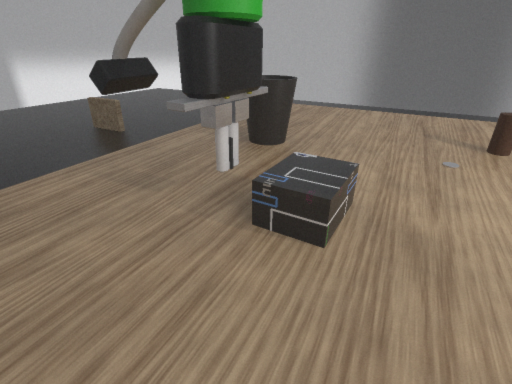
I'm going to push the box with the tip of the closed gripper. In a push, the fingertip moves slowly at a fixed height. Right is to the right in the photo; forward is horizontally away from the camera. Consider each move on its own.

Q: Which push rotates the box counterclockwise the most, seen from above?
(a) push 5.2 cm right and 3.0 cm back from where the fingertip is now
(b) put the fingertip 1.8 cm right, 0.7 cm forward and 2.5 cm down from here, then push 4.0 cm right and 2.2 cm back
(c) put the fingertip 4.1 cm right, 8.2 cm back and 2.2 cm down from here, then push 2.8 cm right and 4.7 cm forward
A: (a)
